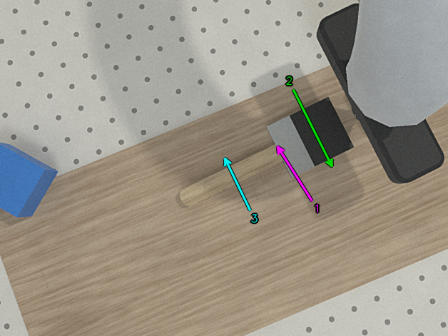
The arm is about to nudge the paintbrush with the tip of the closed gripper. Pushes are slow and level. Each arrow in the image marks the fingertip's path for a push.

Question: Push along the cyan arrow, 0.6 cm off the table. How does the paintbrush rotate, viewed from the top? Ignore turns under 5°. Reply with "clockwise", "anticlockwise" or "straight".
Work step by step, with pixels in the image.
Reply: The push goes from (249, 209) to (225, 158).
In the image, it goes mostly up.
The center of mass is at (281, 151).
The push's line passes left of the center of mass.
Pushing up, left of the center of mass, turns it clockwise.
Answer: clockwise
